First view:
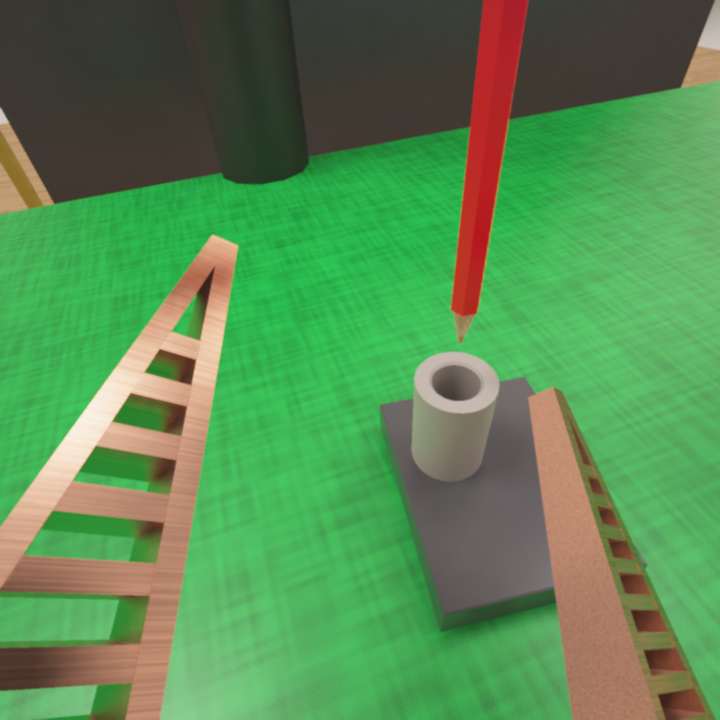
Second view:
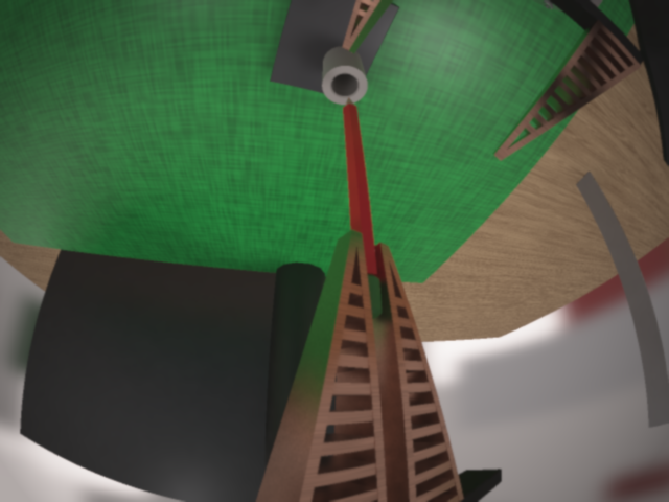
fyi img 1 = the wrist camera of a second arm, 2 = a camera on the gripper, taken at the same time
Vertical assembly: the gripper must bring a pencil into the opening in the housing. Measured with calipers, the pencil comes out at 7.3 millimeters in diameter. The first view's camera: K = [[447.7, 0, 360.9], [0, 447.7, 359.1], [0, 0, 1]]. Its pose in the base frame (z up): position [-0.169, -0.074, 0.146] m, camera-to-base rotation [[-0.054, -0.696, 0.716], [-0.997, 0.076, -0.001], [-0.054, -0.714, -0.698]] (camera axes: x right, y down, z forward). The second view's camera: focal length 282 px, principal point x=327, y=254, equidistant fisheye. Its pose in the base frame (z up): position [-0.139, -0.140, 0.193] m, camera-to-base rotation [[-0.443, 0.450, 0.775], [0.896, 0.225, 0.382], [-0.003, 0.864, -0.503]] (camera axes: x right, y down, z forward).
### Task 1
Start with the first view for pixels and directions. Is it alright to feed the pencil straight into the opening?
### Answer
Yes. It's lined up and straight, so push it straight in.
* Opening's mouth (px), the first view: x=456, y=380
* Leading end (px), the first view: x=460, y=342
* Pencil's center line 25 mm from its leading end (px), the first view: x=471, y=260
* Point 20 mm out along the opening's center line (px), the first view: x=463, y=328
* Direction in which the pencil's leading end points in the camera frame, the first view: [0.05, 0.71, 0.70]
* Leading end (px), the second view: x=348, y=98
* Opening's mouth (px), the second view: x=344, y=85
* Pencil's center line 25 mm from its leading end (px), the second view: x=352, y=125
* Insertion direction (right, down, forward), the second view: [0.00, -0.86, 0.50]
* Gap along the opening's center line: 16.0 mm
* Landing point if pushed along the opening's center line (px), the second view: x=347, y=84
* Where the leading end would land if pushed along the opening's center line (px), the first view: x=454, y=383
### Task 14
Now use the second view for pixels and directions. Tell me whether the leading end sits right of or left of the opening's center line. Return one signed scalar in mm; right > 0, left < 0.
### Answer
1.2
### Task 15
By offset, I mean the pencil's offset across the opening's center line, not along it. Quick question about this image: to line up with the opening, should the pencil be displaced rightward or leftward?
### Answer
It should be displaced leftward.
